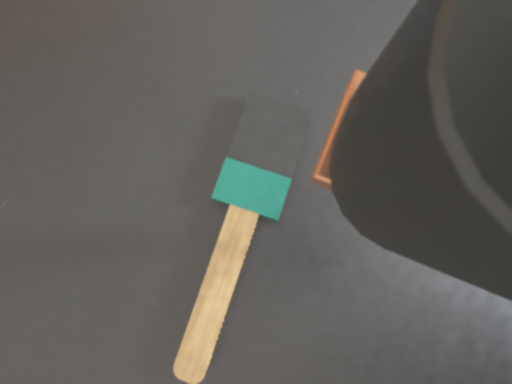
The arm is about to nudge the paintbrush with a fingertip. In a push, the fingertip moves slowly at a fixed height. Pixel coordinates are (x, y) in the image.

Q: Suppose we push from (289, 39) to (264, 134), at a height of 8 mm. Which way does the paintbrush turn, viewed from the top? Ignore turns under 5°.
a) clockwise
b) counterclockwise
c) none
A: c
